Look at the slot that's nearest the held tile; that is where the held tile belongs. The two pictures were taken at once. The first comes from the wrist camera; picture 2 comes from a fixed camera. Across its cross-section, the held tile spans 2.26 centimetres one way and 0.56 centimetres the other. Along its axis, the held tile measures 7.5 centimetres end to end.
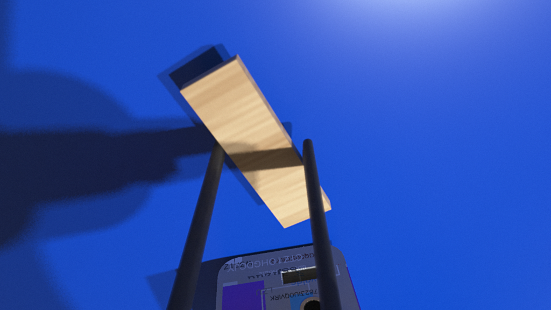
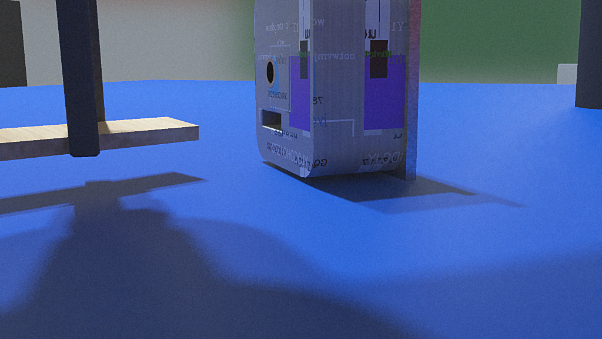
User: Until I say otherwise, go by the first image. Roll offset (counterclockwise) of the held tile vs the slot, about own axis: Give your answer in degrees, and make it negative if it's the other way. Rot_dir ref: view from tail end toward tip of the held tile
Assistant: -5
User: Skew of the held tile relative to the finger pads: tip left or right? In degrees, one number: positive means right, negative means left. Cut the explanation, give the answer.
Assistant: 29
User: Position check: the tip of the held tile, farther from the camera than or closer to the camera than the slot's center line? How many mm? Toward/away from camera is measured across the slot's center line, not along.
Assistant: Farther, 2 mm
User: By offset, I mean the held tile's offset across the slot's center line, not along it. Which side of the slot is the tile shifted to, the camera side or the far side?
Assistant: The far side, 2 mm.
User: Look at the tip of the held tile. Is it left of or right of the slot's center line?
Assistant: Right
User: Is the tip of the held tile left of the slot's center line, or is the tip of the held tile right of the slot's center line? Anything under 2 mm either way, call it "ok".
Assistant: Right
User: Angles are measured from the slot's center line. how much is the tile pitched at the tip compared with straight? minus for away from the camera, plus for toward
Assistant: -2°
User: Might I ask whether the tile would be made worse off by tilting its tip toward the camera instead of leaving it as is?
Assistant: No
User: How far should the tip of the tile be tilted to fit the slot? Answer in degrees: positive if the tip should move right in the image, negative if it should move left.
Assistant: -21°
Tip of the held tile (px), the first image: (307, 214)
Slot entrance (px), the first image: (306, 273)
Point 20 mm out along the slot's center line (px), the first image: (302, 244)
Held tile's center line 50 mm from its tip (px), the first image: (247, 128)
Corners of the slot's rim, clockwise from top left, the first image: (281, 272), (329, 264), (332, 275), (283, 283)
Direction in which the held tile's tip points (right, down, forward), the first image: [0.49, 0.72, 0.50]
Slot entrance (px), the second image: (270, 119)
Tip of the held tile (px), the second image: (182, 128)
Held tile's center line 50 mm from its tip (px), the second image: (54, 139)
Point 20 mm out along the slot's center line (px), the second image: (223, 122)
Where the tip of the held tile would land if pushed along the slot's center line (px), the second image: (268, 123)
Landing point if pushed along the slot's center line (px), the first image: (313, 269)
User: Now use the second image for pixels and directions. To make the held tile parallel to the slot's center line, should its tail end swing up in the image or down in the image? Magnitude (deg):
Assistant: Up, 2 degrees
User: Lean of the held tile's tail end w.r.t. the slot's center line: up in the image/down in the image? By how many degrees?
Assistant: Down, 2 degrees
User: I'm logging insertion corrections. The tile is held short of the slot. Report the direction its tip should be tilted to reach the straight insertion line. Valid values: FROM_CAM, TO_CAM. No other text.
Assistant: TO_CAM
